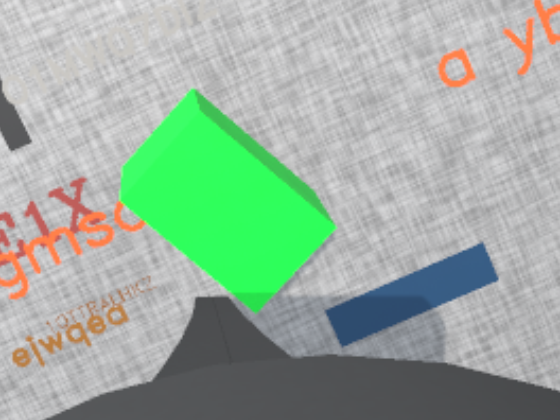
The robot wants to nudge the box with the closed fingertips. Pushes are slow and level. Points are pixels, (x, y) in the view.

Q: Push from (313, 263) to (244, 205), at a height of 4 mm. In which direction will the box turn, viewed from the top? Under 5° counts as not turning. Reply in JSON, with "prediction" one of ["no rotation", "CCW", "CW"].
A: {"prediction": "no rotation"}
